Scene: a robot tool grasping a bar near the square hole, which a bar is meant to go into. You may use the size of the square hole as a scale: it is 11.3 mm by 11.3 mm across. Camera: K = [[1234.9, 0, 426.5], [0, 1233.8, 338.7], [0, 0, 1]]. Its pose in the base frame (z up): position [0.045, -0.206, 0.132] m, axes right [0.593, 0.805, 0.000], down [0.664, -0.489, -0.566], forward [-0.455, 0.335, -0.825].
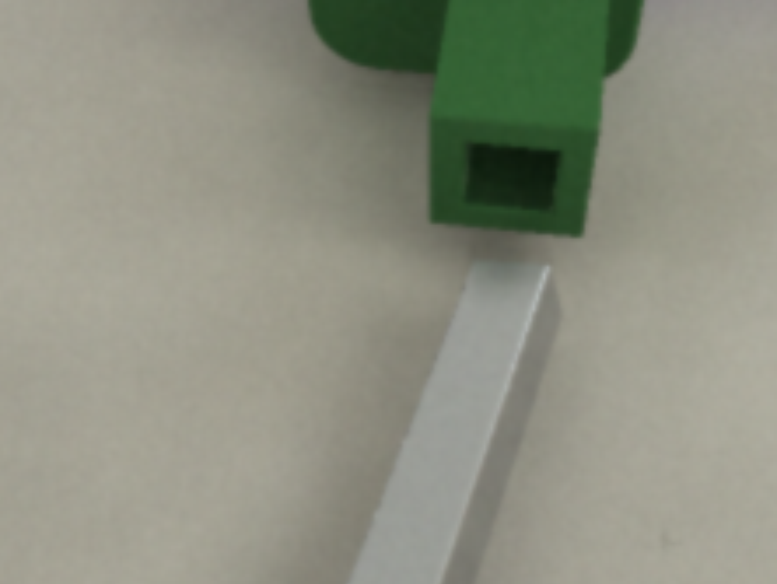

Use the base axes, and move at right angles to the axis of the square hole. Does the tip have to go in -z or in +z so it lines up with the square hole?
+z
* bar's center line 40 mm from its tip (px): x=415, y=576
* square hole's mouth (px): x=509, y=180
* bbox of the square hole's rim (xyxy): [463, 144, 559, 214]

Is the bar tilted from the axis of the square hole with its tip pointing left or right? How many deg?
right, 11 degrees

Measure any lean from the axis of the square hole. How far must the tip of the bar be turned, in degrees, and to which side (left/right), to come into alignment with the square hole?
11 degrees, left
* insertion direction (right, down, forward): [0.13, -0.82, 0.56]
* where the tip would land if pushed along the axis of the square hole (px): x=525, y=220

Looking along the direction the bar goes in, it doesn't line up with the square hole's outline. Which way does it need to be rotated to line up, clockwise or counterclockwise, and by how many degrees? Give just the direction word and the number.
clockwise 15

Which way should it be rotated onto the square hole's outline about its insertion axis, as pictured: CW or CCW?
CW
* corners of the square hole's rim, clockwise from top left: x=465, y=144, x=559, y=153, x=551, y=214, x=463, y=206

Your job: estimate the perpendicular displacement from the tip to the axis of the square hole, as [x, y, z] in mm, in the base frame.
[-1.7, -1.8, 7.2]
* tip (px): x=518, y=289
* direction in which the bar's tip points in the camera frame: [0.31, -0.78, 0.54]

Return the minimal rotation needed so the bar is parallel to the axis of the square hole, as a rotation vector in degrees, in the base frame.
[0, 0, 11]

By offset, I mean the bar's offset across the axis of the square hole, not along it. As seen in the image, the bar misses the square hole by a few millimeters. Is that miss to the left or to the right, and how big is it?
To the right, 3 mm

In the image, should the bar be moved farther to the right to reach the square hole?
No

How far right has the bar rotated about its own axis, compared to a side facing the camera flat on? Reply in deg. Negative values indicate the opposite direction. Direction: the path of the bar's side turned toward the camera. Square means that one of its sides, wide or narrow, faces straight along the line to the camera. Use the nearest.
-23

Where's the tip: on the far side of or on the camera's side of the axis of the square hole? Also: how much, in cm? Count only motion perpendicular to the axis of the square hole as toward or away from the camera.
far side, 0.7 cm
